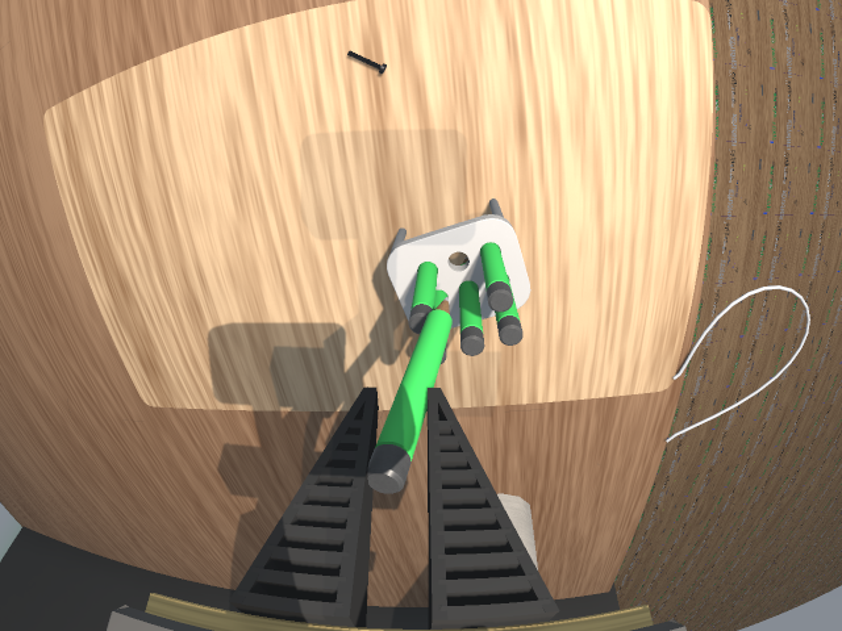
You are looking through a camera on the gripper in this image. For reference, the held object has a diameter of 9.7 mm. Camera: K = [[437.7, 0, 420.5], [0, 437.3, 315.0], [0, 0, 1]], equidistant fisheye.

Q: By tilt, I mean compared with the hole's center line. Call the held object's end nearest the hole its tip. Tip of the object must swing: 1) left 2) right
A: 1
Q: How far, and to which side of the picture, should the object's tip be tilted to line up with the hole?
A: 8.1° to the left
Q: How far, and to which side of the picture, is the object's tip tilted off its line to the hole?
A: 8.1° to the right
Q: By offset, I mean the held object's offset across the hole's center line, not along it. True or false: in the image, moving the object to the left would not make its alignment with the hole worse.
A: False
